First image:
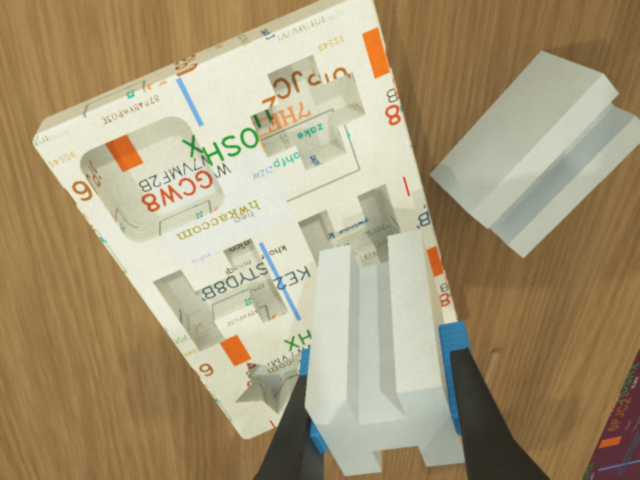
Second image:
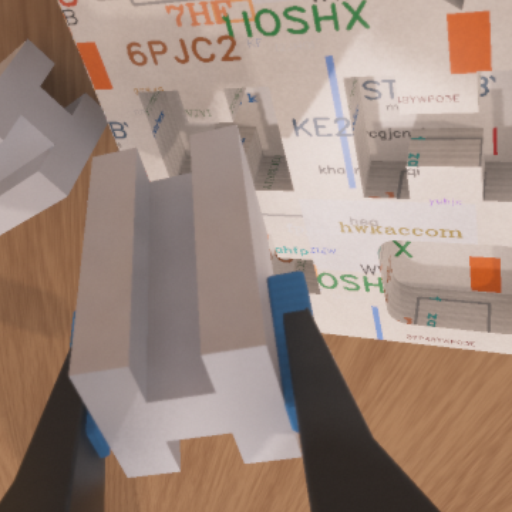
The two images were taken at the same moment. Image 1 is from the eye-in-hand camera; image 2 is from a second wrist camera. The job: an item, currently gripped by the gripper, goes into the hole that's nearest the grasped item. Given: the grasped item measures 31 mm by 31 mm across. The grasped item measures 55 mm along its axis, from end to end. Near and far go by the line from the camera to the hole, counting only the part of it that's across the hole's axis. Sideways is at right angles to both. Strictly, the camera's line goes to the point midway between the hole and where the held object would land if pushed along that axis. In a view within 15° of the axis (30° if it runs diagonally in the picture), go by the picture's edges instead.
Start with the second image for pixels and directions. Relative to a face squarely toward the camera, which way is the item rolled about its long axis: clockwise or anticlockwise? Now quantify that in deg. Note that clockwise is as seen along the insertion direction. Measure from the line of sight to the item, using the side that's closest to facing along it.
13 deg anticlockwise
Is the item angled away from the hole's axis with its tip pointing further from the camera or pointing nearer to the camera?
Further
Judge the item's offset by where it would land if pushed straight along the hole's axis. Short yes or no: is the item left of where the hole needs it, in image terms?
Yes
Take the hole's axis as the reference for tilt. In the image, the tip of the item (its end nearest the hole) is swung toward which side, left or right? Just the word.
left
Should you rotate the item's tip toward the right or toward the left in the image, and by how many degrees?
Toward the right, 16°
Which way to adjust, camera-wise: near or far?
Far.
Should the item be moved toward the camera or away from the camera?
away from the camera
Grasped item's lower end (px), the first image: (382,277)
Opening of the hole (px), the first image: (355,239)
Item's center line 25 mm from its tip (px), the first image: (384,338)
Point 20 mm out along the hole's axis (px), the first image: (374,271)
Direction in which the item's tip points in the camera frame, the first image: [0.06, -0.62, 0.78]
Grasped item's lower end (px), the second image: (182,195)
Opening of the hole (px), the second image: (216,142)
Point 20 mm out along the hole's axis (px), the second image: (192,201)
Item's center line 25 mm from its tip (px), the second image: (185,280)
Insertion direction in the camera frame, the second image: [0.36, -0.67, 0.65]
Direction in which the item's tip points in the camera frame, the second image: [0.06, -0.62, 0.78]
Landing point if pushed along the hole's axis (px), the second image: (208,133)
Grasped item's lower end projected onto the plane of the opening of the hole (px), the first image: (361,243)
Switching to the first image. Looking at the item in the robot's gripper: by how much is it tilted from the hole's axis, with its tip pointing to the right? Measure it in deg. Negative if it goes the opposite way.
19
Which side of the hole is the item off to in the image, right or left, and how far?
Right, 1.0 mm
